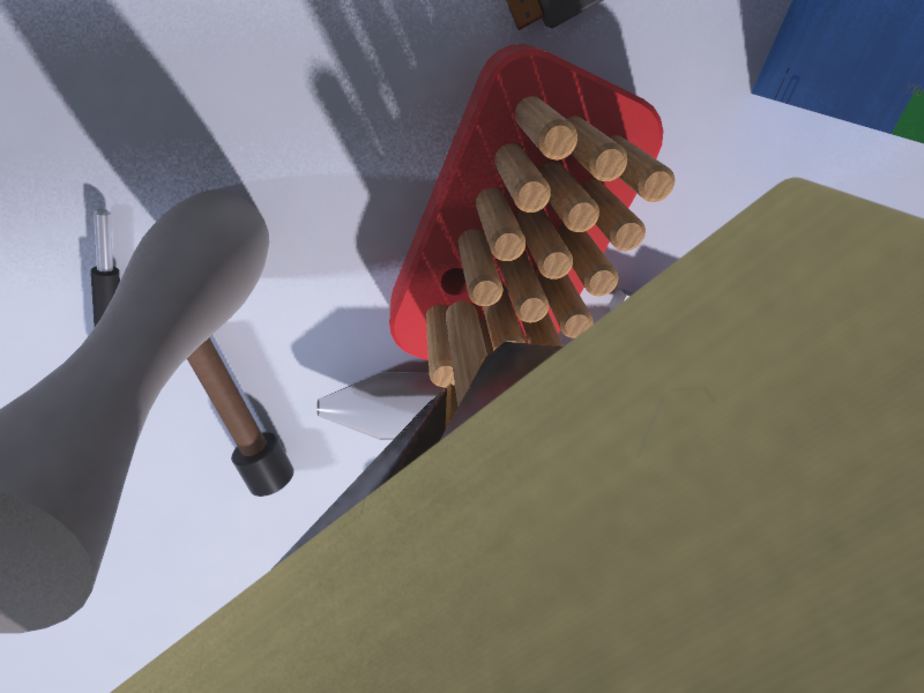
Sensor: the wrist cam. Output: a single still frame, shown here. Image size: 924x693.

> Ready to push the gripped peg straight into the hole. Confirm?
Yes. It's lined up and straight, so guide it straight in.
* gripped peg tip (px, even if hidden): (461, 313)
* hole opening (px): (455, 281)
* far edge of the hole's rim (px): (458, 295)
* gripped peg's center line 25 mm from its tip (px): (470, 365)
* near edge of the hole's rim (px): (453, 268)
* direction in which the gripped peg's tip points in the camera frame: [-0.09, -0.50, 0.86]
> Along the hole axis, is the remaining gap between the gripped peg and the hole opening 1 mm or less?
no
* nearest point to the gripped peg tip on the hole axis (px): (461, 313)
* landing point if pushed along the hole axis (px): (455, 282)
